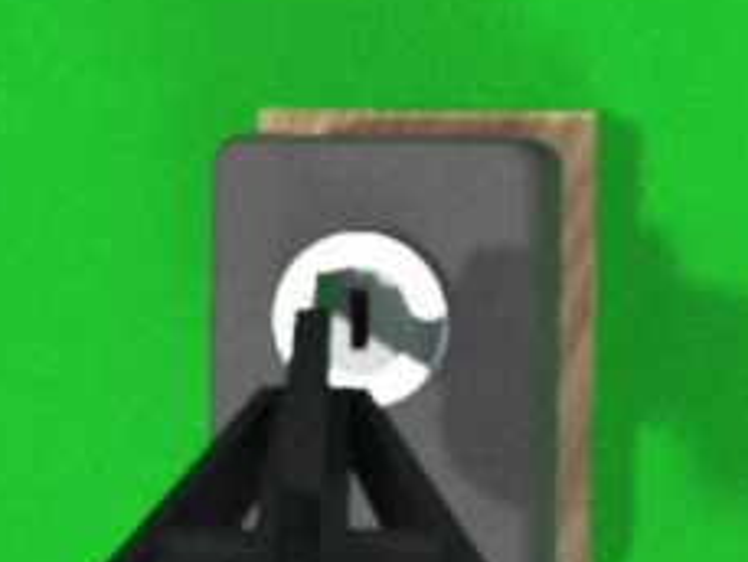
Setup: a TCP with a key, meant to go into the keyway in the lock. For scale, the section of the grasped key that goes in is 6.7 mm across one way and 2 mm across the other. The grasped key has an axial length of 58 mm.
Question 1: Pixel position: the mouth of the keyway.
(358, 320)
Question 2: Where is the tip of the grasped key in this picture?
(324, 278)
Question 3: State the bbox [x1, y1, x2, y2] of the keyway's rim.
[348, 289, 369, 351]
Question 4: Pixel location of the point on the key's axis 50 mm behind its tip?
(310, 515)
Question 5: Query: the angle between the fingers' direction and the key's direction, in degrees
5°
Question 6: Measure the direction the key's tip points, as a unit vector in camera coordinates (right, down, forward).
[-0.01, -0.36, 0.93]
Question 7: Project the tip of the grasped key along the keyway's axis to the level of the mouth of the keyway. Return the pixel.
(327, 277)
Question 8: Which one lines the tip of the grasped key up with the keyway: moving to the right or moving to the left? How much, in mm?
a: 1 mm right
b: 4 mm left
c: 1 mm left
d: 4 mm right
d
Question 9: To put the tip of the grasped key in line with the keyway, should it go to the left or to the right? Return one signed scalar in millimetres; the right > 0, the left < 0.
4
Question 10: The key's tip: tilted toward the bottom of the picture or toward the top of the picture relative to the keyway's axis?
Up
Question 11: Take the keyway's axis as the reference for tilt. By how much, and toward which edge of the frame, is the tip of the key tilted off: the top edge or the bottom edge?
19° toward the top edge
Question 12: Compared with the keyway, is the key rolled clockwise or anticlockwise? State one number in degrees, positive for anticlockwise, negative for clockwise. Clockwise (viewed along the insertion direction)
0
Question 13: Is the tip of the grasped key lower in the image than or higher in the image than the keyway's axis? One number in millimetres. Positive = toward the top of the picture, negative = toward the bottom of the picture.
5
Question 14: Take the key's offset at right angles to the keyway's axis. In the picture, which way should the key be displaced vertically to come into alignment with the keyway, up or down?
Down
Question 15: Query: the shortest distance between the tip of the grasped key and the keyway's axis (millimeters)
6 mm
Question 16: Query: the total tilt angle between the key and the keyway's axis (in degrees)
22°
